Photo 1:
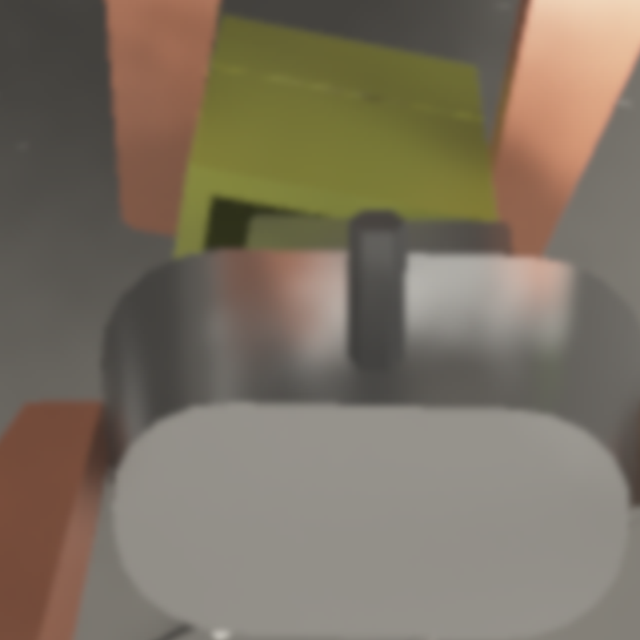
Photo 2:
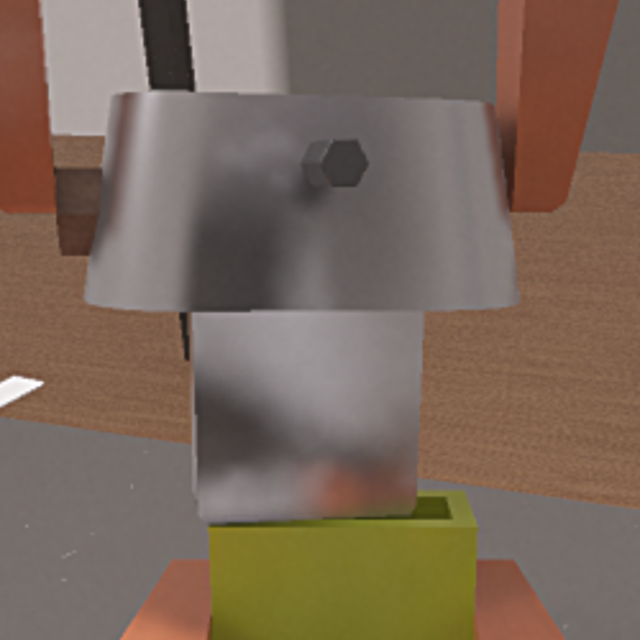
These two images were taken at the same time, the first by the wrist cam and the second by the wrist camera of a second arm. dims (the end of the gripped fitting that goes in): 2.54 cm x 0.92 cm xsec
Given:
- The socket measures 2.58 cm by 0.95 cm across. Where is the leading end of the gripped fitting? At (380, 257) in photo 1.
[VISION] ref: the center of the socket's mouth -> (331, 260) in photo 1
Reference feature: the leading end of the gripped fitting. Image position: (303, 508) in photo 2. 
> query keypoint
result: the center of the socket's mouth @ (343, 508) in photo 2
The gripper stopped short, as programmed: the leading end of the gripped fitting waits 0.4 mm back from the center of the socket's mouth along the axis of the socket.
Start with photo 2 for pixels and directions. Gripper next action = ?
Roll the gripped fitting 11° clockwise, as seen from its rear end. Move the gripped fitting 5 mm right and 1 mm away from the camera. Then push it straight in.
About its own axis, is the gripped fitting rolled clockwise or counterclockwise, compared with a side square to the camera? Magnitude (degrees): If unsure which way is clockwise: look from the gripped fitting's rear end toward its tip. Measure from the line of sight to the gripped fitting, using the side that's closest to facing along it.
9° counterclockwise
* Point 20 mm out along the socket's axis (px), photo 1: (326, 362)
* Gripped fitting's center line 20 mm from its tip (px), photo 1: (377, 361)
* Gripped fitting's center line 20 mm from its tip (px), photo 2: (303, 339)
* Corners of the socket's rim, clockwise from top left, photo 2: (240, 496), (445, 496), (453, 520), (232, 520)
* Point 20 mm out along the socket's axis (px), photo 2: (343, 341)
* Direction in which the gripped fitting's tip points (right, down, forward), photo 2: [-0.02, 0.94, 0.34]
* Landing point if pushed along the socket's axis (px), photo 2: (303, 511)
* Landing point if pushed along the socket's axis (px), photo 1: (380, 255)
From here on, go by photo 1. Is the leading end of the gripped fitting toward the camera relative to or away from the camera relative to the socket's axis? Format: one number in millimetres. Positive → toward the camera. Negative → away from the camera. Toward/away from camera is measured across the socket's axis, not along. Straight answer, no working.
1
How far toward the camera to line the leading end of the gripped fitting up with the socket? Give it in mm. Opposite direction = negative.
-1
